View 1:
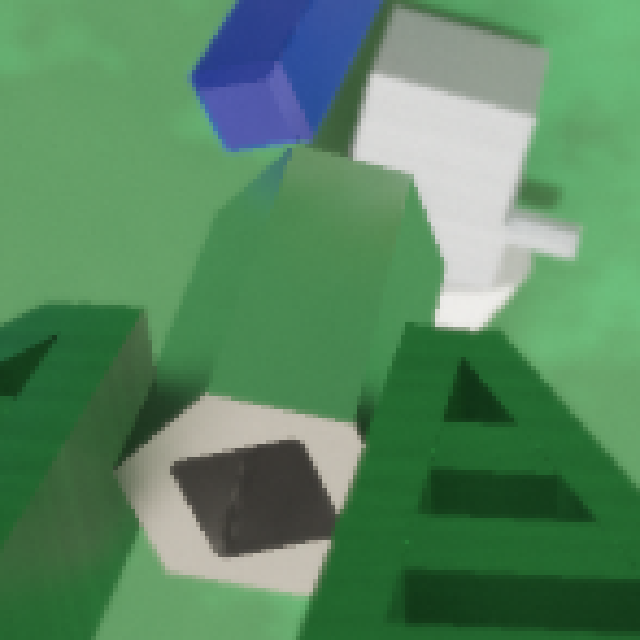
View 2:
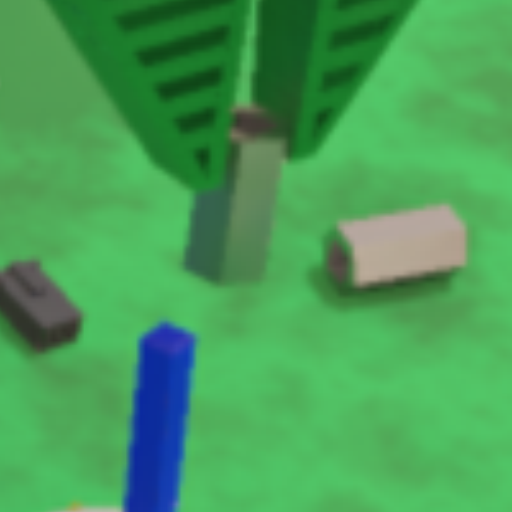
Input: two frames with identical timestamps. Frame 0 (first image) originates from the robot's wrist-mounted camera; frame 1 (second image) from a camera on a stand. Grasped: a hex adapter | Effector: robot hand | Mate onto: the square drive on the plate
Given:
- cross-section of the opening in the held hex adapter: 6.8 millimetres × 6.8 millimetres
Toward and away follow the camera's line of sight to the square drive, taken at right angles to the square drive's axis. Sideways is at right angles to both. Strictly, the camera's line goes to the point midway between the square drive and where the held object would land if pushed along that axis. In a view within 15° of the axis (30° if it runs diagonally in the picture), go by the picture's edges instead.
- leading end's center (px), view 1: [334, 236]
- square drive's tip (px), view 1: [247, 114]
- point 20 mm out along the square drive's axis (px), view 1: [134, 313]
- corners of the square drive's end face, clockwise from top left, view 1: [192, 86], [269, 74], [300, 141], [226, 152]
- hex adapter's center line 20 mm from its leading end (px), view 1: [272, 452]
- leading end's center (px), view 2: [224, 266]
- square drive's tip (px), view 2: [168, 333]
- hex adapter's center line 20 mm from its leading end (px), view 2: [243, 145]
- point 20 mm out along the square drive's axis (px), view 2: [180, 222]
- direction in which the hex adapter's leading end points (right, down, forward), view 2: [-0.05, 0.86, 0.52]
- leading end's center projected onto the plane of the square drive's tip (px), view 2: [218, 320]
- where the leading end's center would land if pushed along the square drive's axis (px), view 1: [375, 144]
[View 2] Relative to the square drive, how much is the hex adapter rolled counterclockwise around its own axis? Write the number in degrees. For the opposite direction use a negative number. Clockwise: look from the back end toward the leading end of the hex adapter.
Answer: -1
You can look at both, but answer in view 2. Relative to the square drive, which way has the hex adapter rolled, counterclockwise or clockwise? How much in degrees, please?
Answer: clockwise, 1°
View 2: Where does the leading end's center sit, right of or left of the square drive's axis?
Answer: right
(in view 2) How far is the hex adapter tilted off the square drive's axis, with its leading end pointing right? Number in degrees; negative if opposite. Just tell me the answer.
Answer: -2
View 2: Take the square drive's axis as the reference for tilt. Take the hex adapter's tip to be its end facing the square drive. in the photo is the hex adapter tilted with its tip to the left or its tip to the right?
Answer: left
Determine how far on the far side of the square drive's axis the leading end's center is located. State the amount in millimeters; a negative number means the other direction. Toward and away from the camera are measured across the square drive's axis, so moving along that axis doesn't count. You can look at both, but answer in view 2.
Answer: 4.4
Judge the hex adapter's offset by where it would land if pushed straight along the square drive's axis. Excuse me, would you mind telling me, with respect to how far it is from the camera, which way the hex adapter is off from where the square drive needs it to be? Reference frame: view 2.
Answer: Too far from the camera
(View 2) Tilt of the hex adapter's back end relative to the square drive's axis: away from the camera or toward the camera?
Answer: away
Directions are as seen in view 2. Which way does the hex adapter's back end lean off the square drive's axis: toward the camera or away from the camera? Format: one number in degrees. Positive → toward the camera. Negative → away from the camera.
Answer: -8
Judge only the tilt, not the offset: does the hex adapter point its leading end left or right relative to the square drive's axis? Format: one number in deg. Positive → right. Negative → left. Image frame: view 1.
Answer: -4
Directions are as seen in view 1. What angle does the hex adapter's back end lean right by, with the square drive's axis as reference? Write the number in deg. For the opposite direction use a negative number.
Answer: 4
